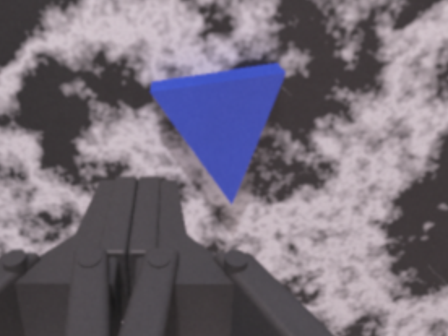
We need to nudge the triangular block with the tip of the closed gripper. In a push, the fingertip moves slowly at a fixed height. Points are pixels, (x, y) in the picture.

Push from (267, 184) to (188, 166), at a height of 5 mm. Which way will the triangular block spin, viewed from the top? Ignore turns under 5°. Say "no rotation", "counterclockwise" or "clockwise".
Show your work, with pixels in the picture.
In the picture, it goes mostly left.
The center of mass is at (220, 120).
The push's line passes below the center of mass.
Pushing left, below the center of mass, turns it clockwise.
Answer: clockwise
